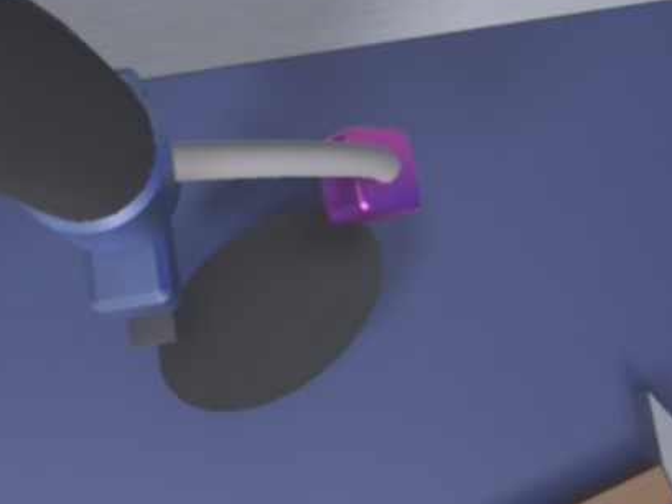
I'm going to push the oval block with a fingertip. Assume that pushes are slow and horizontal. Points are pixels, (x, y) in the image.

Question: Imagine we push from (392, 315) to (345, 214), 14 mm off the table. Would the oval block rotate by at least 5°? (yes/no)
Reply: yes
